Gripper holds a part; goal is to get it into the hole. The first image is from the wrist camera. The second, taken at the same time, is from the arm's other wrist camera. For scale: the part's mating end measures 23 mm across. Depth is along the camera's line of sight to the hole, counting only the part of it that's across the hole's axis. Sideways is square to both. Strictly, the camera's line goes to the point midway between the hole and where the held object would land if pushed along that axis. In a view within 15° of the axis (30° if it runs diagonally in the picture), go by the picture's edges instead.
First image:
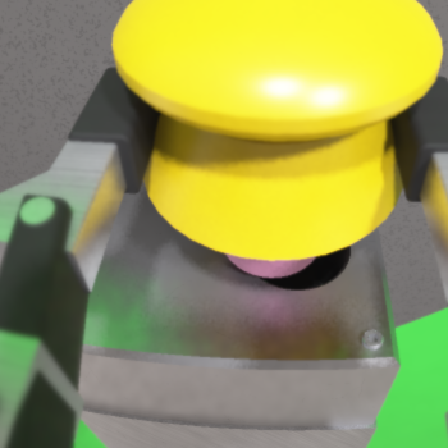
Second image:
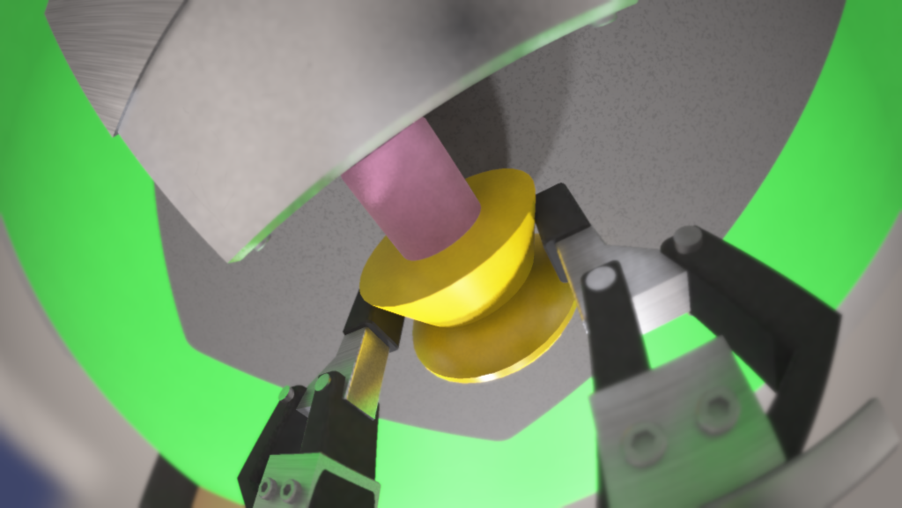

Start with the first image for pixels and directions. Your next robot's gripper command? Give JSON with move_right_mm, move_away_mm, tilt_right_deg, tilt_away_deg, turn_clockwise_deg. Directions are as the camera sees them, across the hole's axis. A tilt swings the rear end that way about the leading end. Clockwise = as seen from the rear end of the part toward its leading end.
{"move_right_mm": 6.0, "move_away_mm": 0.0, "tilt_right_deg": -2, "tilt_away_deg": 2, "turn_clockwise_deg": 0}
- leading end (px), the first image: (271, 238)
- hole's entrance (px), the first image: (297, 247)
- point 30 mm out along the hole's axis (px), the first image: (301, 145)
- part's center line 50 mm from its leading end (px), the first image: (277, 41)
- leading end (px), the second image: (379, 142)
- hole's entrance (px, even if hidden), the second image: (351, 147)
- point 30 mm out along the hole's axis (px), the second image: (426, 239)
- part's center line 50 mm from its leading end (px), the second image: (486, 293)
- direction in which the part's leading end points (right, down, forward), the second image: [-0.52, -0.72, -0.46]
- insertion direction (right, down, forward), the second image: [-0.55, -0.69, -0.48]
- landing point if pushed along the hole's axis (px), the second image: (371, 132)
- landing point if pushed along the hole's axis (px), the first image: (271, 247)
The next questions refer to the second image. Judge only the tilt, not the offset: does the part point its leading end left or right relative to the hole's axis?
right
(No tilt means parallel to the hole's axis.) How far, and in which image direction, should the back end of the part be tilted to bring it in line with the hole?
2° to the right
